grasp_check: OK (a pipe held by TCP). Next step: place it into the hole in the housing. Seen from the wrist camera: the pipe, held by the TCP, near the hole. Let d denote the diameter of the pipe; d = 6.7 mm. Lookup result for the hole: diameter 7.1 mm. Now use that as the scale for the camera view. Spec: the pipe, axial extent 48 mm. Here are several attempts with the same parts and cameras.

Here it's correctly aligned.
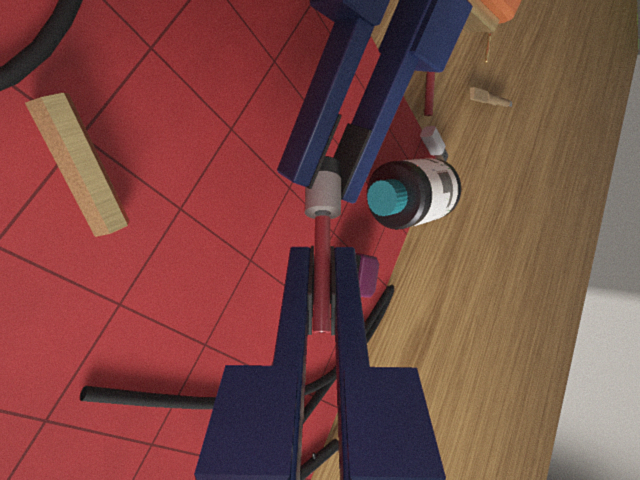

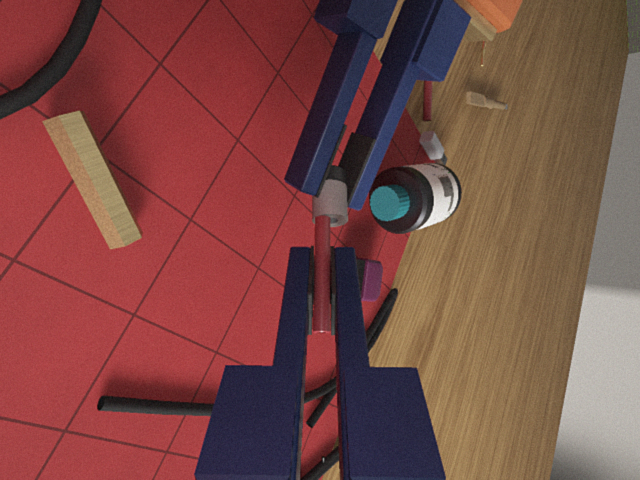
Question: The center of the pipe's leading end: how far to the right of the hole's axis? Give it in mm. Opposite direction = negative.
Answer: -3
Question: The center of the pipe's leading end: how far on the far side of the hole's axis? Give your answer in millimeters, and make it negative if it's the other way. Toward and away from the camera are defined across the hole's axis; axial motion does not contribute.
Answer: -5
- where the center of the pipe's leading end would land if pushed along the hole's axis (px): (322, 216)
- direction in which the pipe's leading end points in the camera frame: [0.01, -0.95, 0.32]

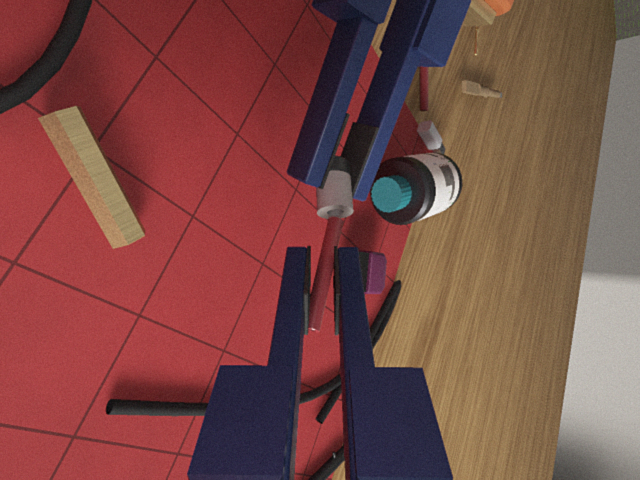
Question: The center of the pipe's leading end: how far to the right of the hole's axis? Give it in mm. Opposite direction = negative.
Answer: 0
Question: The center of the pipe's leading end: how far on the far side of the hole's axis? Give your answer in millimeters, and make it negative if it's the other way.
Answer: 0
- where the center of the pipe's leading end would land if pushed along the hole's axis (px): (335, 212)
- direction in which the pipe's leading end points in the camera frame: [0.21, -0.91, 0.35]

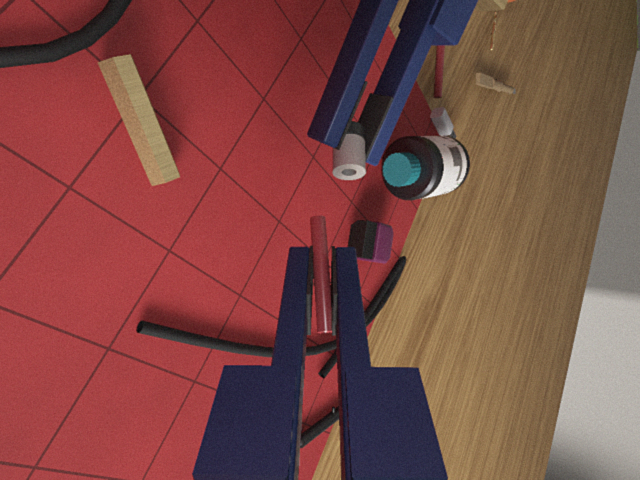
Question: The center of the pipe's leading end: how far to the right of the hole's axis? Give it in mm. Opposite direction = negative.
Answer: -14
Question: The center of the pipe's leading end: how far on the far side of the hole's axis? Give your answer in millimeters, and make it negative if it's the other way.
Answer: -11
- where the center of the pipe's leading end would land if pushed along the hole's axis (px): (318, 160)
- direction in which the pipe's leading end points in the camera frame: [-0.07, -0.95, 0.30]

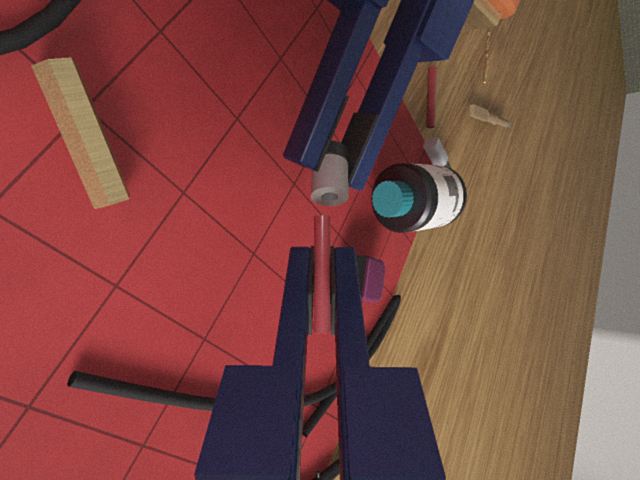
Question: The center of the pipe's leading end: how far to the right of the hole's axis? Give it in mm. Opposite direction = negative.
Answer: -3
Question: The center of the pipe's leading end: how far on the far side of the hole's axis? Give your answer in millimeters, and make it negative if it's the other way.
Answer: +1
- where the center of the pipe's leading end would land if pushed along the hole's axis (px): (322, 197)
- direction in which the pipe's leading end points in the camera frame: [0.00, -1.00, -0.01]
